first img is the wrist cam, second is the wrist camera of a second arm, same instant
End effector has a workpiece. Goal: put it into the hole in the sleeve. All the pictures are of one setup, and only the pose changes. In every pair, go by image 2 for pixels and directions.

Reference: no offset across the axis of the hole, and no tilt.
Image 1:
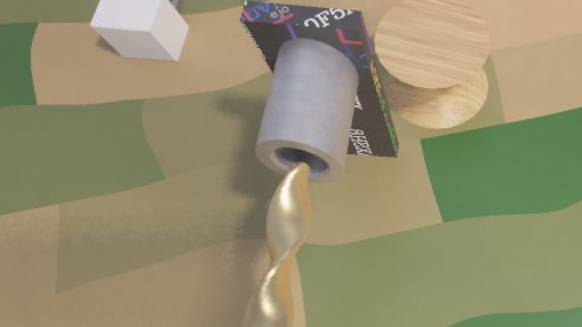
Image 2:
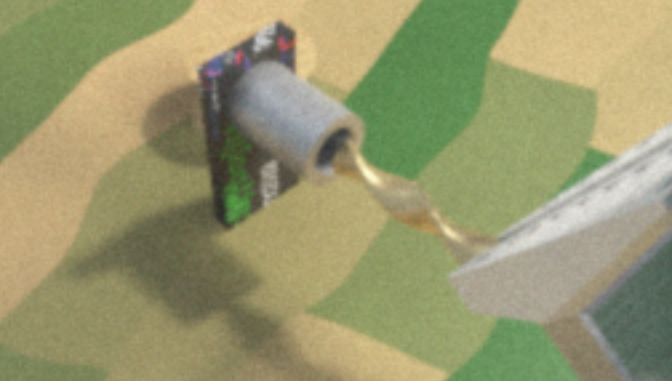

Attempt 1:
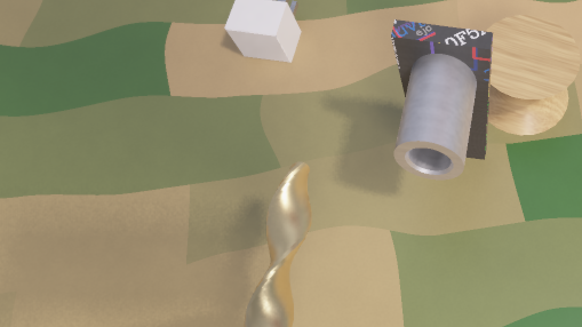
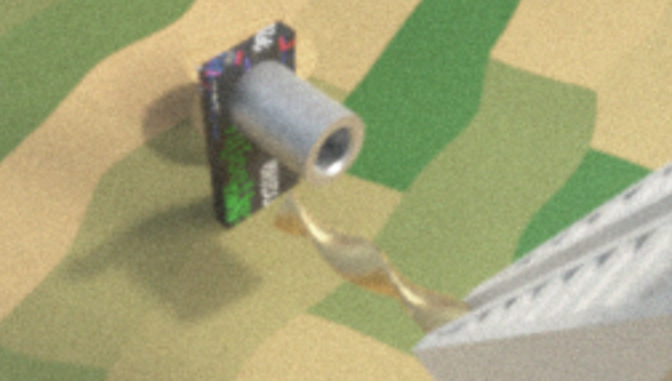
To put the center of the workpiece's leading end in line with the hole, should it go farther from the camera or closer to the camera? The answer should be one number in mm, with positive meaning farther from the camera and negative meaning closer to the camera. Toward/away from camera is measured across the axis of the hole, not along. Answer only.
20
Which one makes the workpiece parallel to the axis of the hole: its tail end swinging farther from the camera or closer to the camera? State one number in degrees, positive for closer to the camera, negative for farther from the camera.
2
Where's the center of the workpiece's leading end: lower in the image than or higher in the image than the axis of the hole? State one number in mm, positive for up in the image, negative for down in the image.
-14
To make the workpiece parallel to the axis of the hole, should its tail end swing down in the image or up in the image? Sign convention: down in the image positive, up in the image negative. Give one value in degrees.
3

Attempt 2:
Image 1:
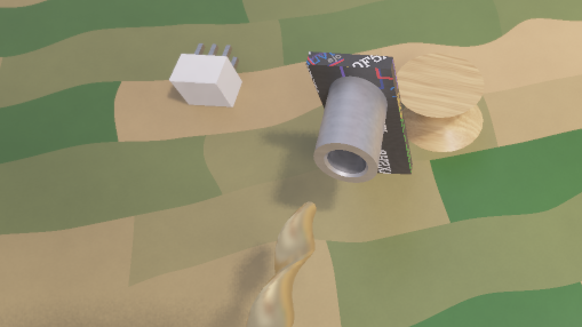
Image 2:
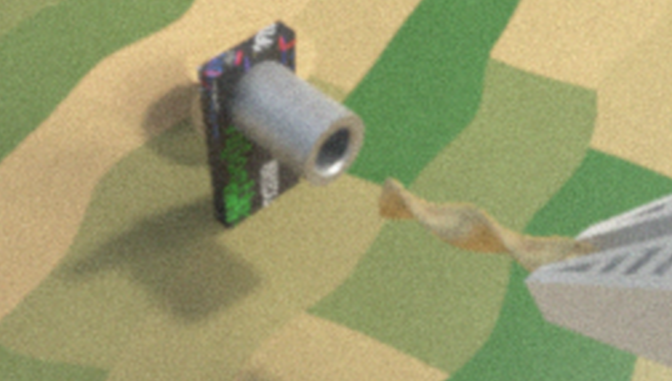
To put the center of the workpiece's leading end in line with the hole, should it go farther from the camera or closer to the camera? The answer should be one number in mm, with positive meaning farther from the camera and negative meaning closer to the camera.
7
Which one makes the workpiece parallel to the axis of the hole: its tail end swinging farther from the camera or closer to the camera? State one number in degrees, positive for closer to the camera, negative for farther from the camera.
-11
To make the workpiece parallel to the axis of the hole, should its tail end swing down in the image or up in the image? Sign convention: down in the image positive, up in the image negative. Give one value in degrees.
12

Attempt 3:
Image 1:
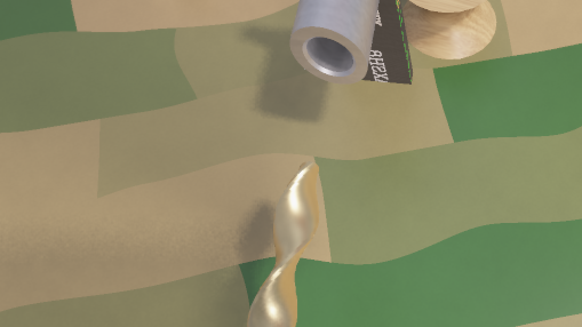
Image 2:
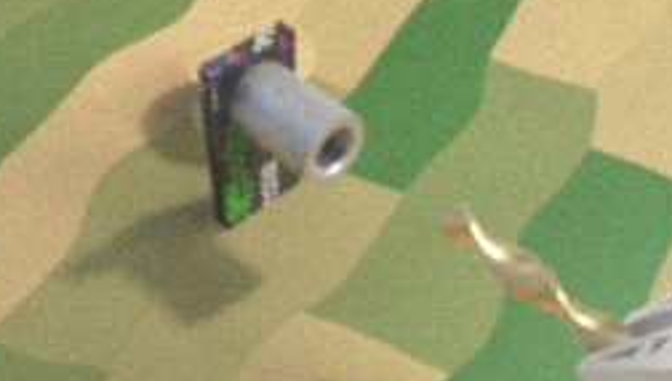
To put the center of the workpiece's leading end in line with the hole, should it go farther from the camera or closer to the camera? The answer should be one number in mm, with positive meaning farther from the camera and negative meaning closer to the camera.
1
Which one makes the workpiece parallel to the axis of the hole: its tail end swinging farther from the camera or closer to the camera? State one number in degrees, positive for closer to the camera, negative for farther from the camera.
-1
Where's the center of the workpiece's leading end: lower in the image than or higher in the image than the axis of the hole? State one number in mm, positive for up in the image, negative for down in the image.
2
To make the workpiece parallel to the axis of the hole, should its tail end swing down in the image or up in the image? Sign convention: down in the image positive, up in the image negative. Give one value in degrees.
-3
